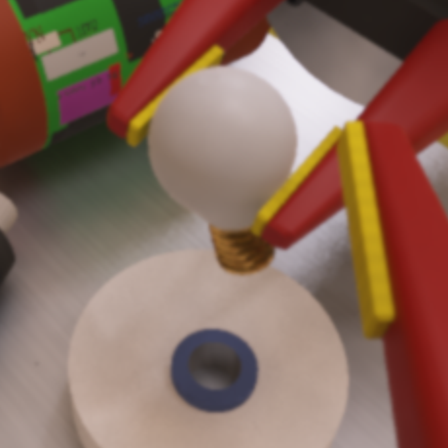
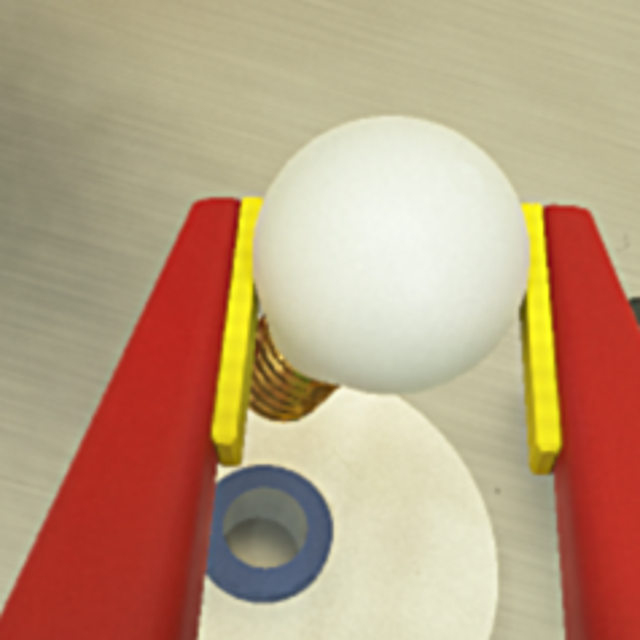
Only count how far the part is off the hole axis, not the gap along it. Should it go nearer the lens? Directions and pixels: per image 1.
No

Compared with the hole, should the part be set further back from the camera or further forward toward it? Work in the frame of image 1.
Further back

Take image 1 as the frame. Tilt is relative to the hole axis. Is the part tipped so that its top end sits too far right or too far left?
left

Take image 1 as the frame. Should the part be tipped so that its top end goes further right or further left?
right

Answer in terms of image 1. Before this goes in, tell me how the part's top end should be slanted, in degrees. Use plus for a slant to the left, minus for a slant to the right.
-16°

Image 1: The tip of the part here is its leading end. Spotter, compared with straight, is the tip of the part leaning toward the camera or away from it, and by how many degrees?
Toward the camera, 9°

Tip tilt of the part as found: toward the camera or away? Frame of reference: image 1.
As found, the tip is tilted 9° toward the camera.

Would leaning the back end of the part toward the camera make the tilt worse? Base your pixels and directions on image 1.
No

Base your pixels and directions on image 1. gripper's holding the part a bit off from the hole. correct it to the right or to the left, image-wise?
to the left

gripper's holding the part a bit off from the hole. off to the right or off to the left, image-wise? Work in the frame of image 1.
to the right
